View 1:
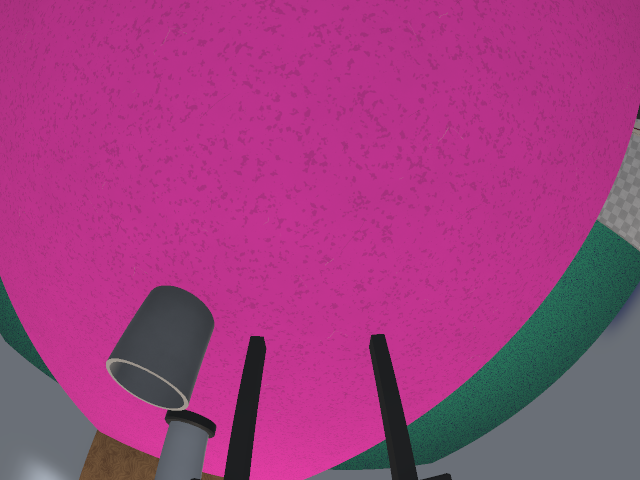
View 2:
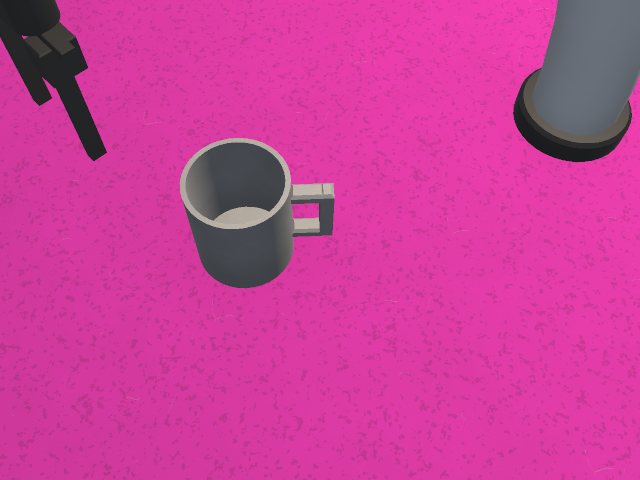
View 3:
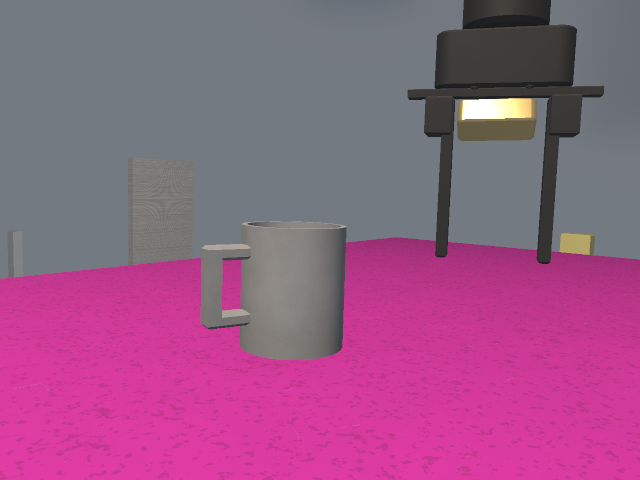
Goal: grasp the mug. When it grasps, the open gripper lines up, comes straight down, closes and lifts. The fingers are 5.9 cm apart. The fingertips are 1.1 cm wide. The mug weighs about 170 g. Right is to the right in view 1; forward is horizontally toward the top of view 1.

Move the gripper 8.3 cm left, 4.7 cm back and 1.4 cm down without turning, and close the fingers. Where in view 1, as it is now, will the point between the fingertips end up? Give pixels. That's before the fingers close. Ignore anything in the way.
(208, 361)

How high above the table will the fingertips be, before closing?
4.7 cm

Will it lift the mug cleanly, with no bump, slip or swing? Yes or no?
Yes

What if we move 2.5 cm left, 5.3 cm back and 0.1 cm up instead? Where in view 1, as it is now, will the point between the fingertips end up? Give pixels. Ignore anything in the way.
(282, 387)

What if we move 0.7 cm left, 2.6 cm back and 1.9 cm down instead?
(306, 343)

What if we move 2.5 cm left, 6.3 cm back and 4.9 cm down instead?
(287, 343)

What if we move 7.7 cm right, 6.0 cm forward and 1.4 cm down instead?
(462, 233)
